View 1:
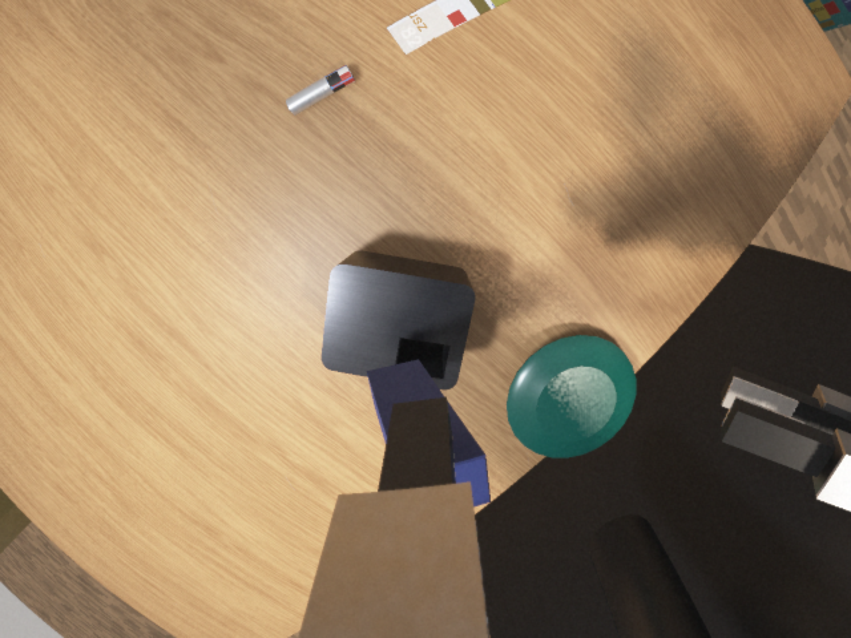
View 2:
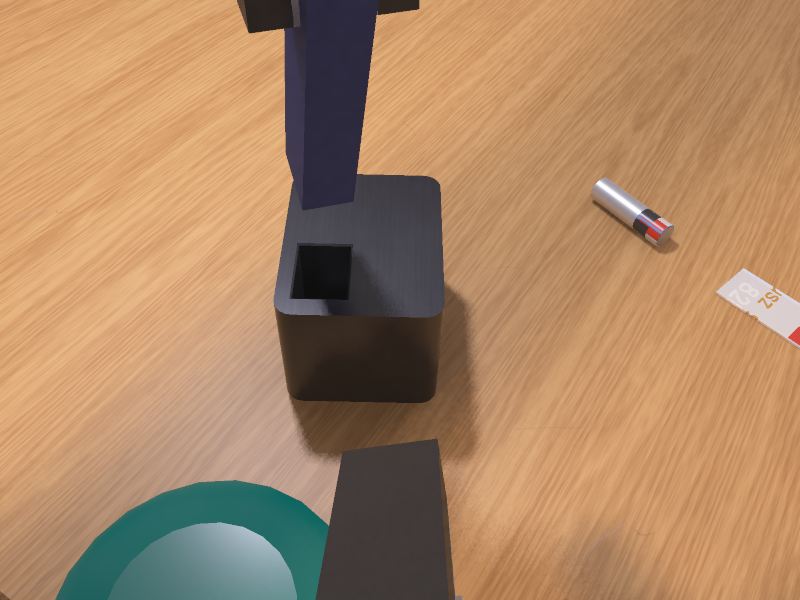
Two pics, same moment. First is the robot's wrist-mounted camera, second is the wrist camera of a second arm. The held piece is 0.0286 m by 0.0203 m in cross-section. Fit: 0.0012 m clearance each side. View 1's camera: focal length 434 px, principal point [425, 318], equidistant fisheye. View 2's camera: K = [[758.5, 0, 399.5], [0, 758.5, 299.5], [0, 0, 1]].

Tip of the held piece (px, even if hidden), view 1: [395, 382]
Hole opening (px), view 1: [422, 359]
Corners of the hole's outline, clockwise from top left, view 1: [400, 338], [450, 346], [443, 379], [395, 371]
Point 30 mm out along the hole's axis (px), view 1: [421, 379]
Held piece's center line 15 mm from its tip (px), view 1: [400, 392]
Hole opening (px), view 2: [322, 270]
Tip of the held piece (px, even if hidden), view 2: [319, 178]
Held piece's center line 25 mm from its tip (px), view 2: [321, 136]
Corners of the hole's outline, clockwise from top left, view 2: [298, 244], [351, 245], [347, 298], [291, 297]
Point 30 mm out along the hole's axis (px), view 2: [317, 217]
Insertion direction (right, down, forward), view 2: [-0.02, 0.66, 0.75]
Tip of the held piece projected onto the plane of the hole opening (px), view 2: [324, 247]
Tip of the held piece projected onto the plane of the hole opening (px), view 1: [400, 356]
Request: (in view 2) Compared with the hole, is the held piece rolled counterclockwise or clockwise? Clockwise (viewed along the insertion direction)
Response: Counterclockwise
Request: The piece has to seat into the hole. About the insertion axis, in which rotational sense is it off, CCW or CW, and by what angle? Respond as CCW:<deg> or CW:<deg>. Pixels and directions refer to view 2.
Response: CCW:19
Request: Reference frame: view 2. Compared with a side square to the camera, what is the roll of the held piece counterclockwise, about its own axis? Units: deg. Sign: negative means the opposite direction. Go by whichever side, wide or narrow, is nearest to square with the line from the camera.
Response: 17
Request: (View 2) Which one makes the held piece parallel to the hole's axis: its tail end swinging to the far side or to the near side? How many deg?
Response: Far side, 14°
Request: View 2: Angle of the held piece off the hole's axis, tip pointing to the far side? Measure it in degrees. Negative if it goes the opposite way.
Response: 14
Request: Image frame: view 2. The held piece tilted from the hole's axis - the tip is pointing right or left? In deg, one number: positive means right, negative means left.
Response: -4
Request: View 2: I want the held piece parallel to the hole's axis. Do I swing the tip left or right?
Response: Right
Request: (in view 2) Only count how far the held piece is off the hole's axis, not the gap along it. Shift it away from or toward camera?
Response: Toward
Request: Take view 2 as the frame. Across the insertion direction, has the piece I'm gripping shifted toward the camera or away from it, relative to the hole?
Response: It has shifted away from the camera.
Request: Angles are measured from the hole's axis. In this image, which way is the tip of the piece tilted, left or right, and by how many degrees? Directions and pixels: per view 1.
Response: Left, 13 degrees
